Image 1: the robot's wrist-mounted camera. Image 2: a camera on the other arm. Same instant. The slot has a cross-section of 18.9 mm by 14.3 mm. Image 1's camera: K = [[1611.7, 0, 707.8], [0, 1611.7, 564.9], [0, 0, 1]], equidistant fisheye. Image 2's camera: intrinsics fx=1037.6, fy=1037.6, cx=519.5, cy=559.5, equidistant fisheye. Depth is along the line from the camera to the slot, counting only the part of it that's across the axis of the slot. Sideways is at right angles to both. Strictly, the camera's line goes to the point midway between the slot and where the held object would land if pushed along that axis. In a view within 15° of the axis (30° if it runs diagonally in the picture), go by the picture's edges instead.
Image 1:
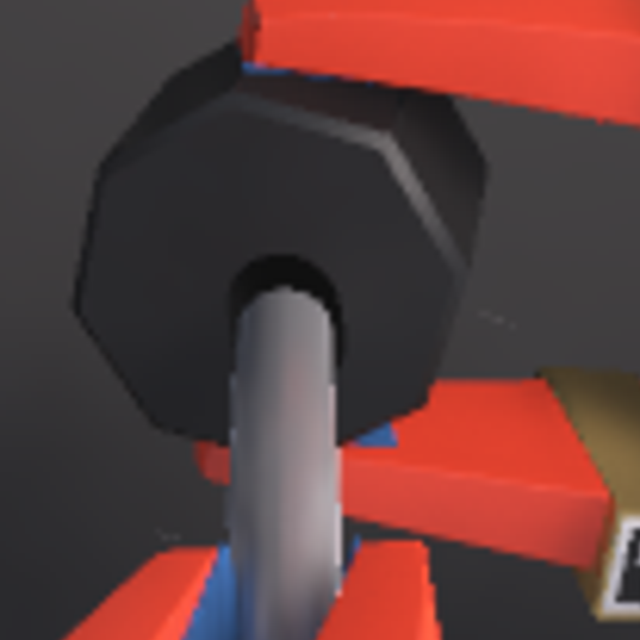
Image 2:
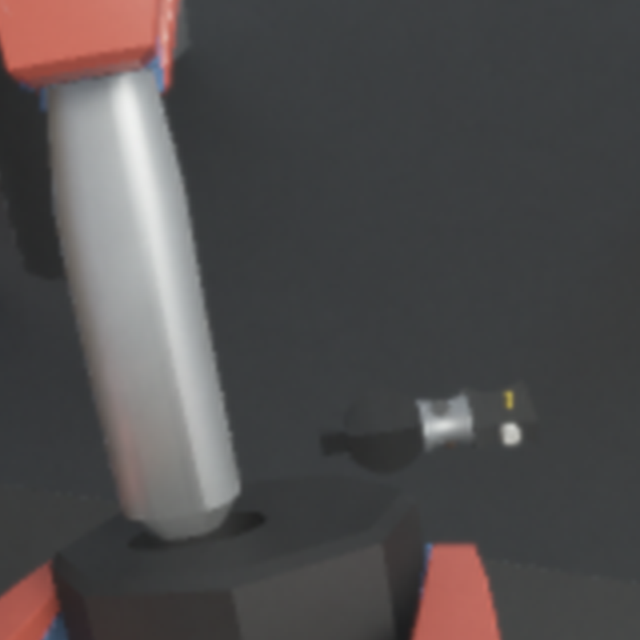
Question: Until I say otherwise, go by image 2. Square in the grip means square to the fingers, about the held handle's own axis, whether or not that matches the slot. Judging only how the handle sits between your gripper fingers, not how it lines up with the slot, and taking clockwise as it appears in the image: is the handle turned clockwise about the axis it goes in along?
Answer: Yes
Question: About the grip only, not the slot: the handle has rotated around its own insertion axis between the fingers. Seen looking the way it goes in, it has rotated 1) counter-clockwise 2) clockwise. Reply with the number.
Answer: 2
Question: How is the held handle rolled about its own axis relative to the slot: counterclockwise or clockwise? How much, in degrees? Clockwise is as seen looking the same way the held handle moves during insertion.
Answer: Clockwise, 8°
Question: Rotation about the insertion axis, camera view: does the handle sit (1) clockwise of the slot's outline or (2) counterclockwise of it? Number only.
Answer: 1
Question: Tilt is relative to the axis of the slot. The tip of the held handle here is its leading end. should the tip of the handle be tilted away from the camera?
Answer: no
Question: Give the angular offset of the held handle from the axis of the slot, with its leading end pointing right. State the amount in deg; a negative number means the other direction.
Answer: 3
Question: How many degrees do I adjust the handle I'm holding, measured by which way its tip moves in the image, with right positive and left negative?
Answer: -3°
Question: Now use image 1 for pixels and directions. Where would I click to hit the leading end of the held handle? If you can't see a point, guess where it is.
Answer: [285, 334]
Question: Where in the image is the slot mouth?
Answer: [286, 323]
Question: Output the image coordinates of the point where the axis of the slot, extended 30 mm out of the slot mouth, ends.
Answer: [240, 444]
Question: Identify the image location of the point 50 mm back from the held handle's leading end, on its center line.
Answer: [285, 567]
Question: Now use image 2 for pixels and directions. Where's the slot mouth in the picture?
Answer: [197, 530]
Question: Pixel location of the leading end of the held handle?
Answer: [188, 526]
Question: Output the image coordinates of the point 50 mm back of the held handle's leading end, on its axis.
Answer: [109, 146]
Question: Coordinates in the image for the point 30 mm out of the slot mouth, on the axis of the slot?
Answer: [159, 304]
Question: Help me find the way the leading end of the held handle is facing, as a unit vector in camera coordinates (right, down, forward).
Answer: [0.09, 0.88, 0.46]
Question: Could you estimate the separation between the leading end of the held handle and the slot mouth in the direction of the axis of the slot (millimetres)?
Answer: 1 mm
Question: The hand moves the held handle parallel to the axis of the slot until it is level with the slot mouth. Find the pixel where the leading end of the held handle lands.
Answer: [189, 531]
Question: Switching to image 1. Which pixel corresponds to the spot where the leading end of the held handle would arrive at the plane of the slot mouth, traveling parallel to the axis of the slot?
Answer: [286, 332]
